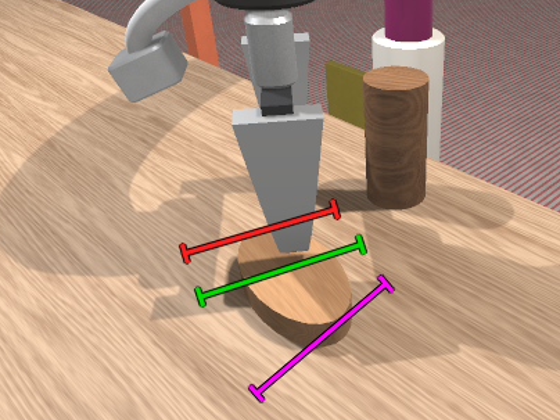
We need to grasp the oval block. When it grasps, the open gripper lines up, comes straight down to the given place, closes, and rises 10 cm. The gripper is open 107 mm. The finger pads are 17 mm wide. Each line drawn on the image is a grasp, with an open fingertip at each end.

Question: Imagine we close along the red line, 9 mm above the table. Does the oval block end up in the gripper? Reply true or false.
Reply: false
